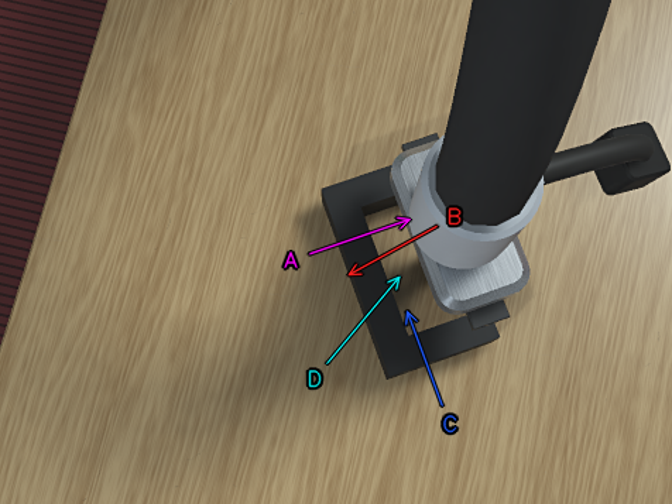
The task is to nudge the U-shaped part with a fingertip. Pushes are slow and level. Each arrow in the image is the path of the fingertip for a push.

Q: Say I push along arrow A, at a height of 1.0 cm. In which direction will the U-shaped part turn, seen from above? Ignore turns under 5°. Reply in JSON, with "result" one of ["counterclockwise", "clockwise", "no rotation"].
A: {"result": "clockwise"}
